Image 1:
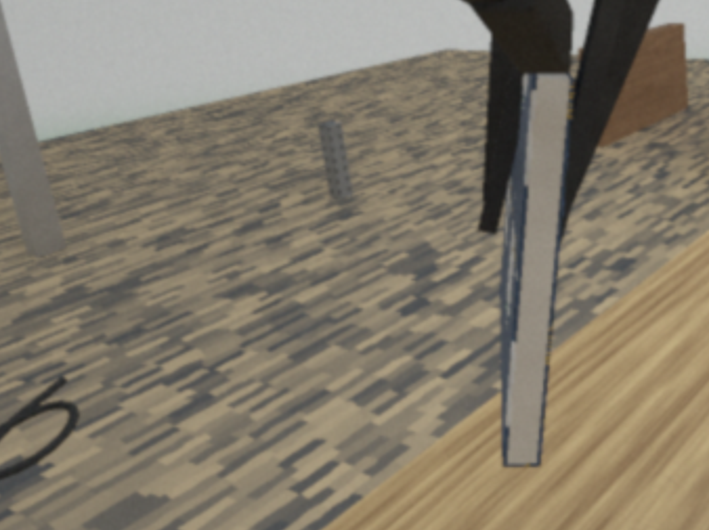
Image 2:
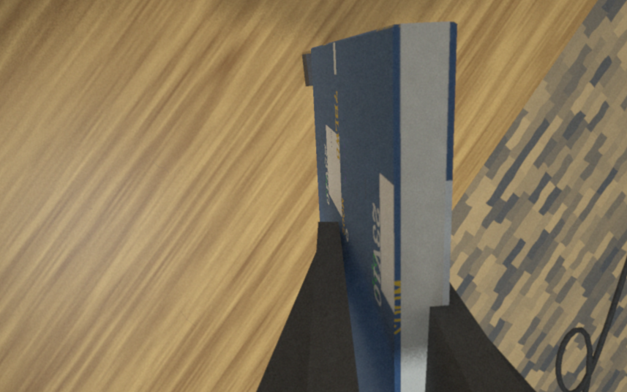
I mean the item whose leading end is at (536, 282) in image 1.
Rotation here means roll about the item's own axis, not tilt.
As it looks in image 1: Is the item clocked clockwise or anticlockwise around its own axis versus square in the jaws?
Anticlockwise
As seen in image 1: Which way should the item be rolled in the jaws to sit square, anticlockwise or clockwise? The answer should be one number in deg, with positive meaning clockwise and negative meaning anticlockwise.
8.2
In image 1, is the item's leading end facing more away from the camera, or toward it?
Toward
